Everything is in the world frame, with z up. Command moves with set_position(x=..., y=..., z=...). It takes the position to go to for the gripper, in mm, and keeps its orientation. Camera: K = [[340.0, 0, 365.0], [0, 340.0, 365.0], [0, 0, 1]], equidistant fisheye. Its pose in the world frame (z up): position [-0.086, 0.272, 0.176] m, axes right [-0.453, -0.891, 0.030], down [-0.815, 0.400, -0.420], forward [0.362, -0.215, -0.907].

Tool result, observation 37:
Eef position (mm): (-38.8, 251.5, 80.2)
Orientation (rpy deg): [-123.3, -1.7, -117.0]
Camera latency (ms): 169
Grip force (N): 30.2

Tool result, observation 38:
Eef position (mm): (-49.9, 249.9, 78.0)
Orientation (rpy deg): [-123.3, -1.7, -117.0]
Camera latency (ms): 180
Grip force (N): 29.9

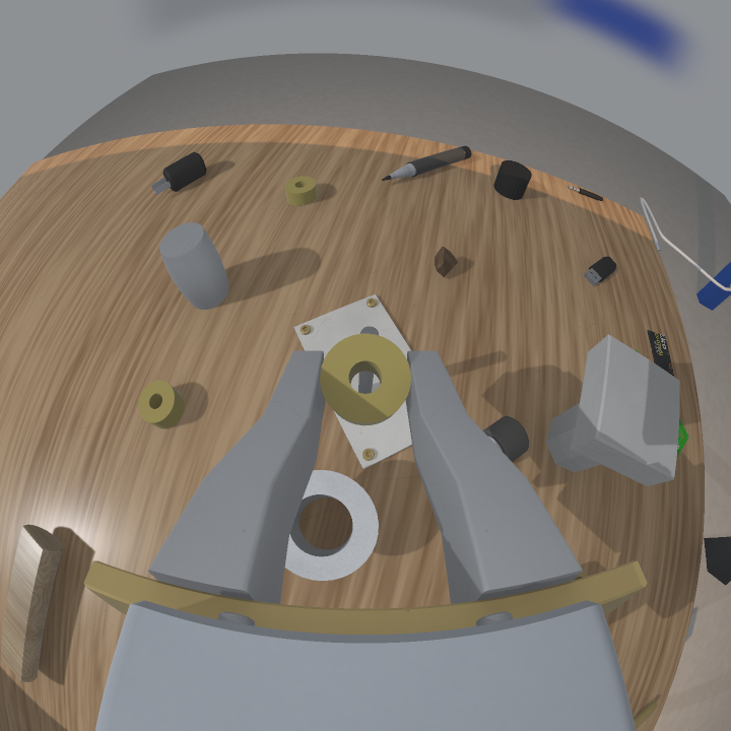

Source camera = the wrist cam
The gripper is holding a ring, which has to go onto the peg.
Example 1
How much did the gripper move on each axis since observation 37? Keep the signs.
(-11.1, -1.6, -2.2)
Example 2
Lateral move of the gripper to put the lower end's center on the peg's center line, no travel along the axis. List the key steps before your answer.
Now at (-49.9, 249.9, 78.0)
Move by (21.2, -12.9, 0.0)
x: -49.9 + 21.2 = -28.7
y: 249.9 - 12.9 = 237.0
z: 78.0 + 0.0 = 78.0
Answer: set_position(x=-28.7, y=237.0, z=78.0)
